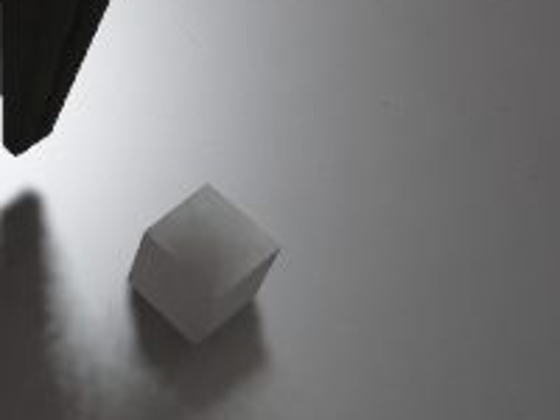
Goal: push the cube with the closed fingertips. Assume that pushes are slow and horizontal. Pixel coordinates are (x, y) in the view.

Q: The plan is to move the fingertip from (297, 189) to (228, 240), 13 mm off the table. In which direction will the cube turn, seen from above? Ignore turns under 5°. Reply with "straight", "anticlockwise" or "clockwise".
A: straight
